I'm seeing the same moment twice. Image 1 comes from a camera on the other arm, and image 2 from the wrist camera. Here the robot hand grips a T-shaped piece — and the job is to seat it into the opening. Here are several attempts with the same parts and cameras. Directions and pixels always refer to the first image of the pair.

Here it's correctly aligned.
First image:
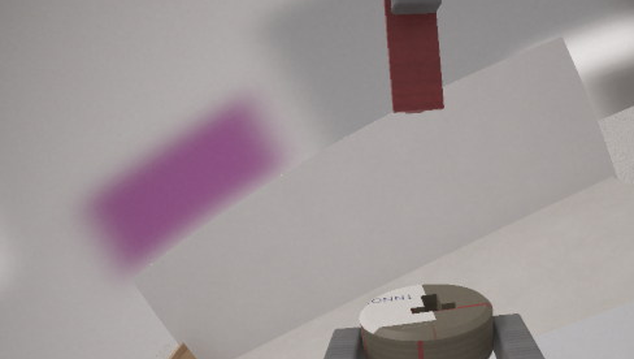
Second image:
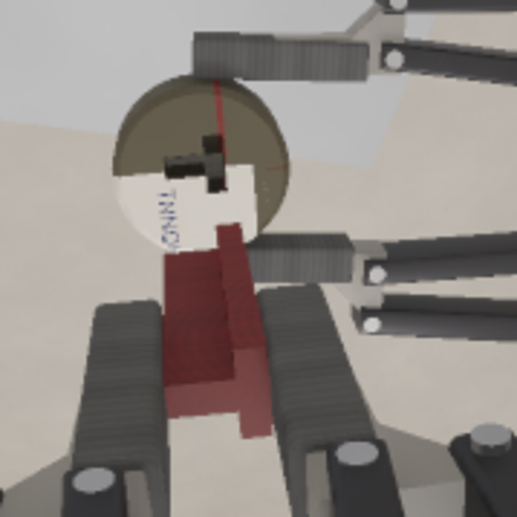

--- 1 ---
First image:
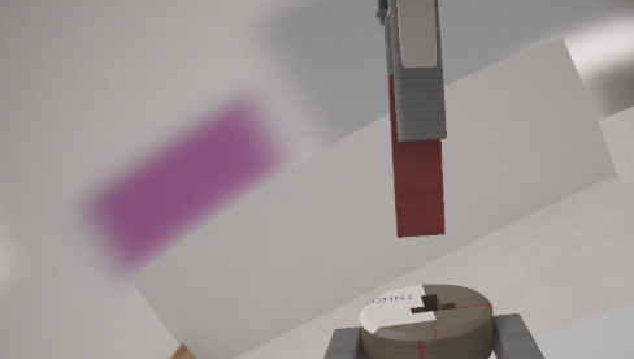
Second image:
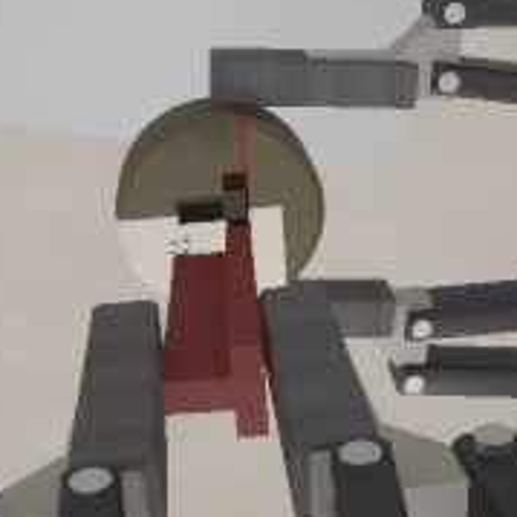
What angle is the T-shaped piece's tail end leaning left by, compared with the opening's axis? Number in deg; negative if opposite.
-2

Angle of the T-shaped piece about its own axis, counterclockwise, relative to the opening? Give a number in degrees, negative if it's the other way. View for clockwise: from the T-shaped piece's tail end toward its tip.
0

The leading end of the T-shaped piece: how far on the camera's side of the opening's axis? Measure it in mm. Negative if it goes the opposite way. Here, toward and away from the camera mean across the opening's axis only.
-1
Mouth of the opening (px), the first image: (431,302)

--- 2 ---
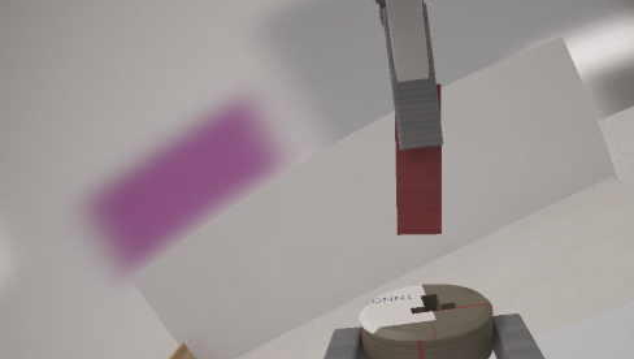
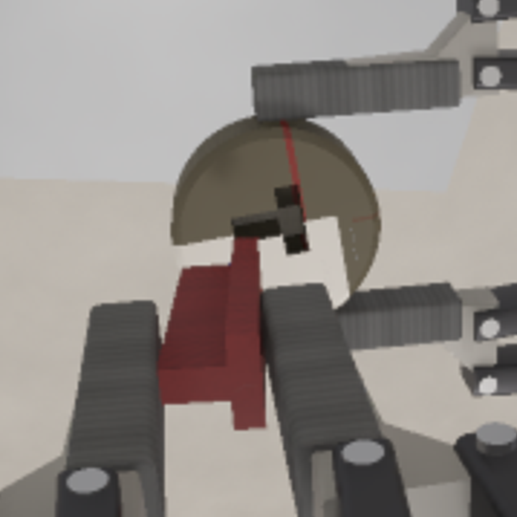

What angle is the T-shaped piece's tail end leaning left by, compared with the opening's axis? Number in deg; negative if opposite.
-4

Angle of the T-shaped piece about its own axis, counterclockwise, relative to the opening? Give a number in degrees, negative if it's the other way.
-6

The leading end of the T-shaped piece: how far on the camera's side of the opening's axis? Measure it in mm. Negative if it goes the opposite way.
-10
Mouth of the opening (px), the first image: (431,302)

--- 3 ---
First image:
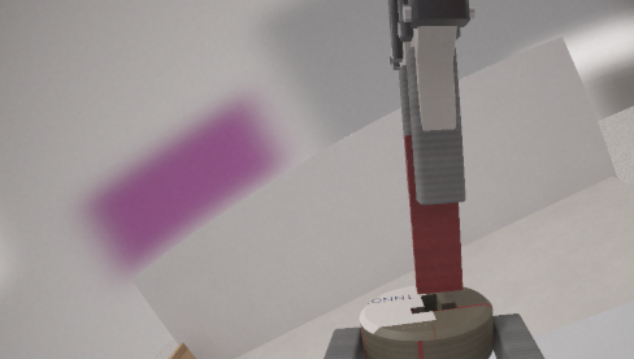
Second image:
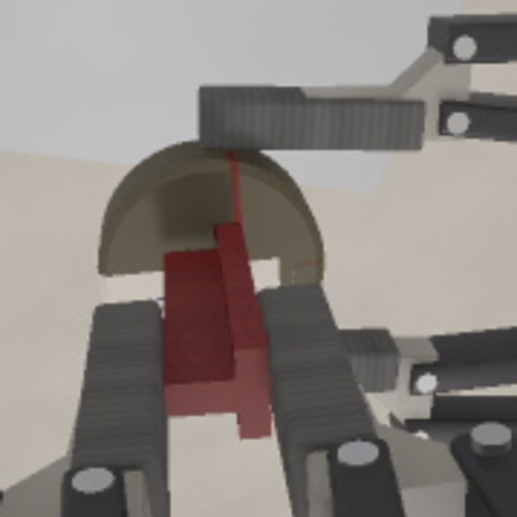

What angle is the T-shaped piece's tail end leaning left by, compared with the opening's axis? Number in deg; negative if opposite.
0

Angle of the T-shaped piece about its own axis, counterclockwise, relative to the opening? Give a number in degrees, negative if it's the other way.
-2

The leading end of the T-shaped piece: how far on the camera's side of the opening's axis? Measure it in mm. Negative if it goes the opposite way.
0
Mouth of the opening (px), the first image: (431,302)

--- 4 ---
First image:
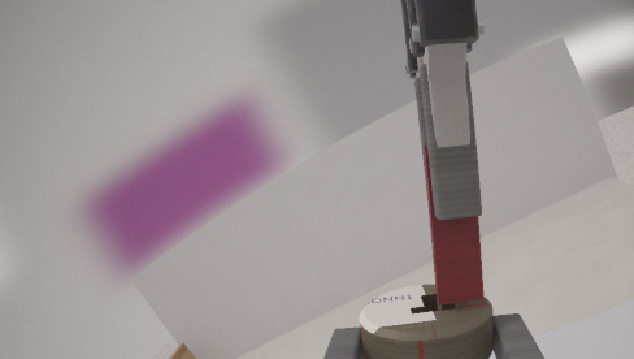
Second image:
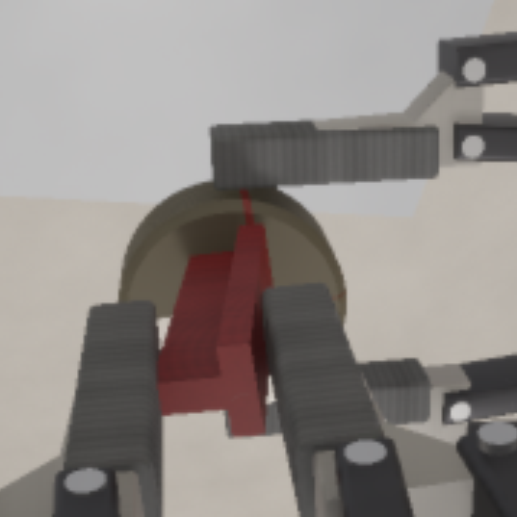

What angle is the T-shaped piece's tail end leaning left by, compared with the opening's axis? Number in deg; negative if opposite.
1

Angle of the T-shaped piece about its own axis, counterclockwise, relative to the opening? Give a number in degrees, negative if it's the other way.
0

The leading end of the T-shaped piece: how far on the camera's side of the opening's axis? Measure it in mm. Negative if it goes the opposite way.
1
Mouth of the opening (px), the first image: (431,302)

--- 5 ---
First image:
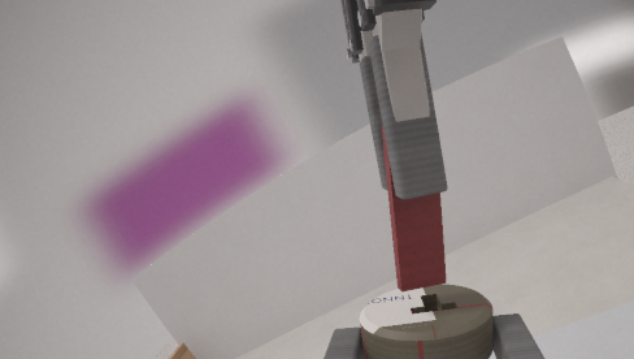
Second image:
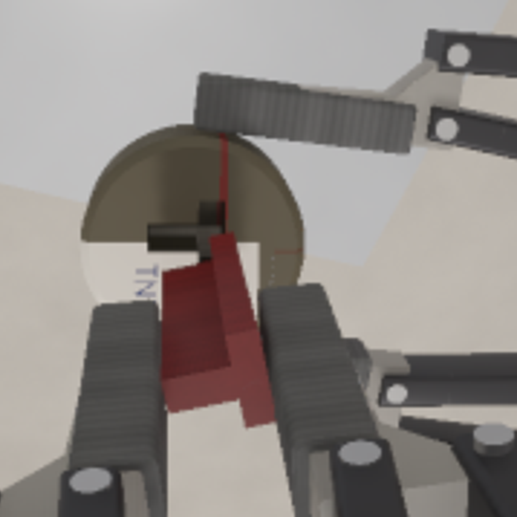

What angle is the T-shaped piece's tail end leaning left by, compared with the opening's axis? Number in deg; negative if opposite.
0

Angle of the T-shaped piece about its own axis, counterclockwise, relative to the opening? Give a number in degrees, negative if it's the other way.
12

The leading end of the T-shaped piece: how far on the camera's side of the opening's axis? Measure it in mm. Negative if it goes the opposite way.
3
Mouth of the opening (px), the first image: (431,302)
